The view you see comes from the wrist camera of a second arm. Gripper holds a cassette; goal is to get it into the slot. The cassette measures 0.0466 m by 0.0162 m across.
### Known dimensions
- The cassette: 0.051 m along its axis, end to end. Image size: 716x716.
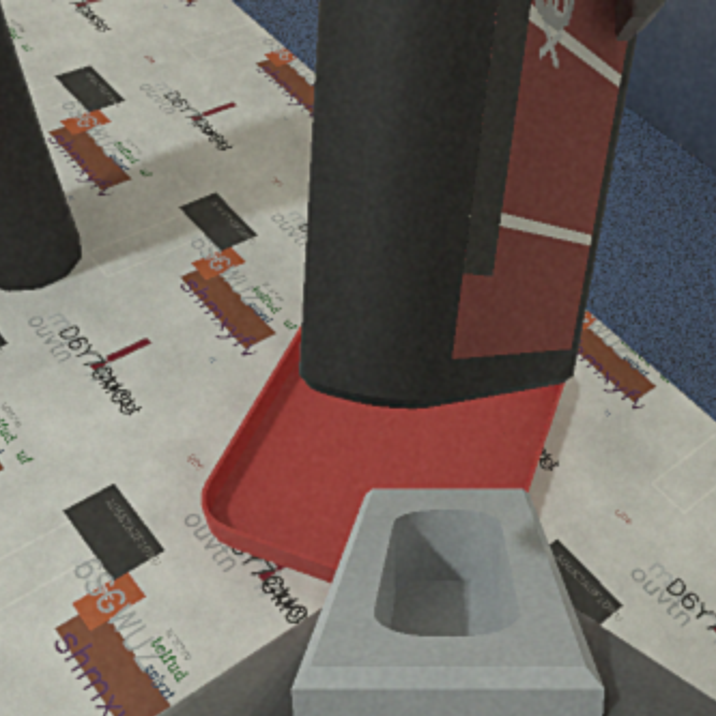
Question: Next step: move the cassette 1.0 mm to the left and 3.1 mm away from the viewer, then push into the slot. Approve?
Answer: Not yet. Tilt the cassette's back end 7.3° to the left, pivoting on its leading end. Turn it 31.6° anticlockwise, as seen from its back end. Then make that move, and push it straight in.

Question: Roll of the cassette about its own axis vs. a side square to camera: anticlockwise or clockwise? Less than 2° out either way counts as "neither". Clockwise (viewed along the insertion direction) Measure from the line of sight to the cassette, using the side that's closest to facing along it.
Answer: Clockwise
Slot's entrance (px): [447, 559]
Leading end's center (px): [455, 382]
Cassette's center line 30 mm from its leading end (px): [491, 104]
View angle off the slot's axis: 69.4°
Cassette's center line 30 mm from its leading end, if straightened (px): [455, 103]
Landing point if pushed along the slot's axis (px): [454, 567]
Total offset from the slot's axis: 3.3 mm
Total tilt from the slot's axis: 7.5°
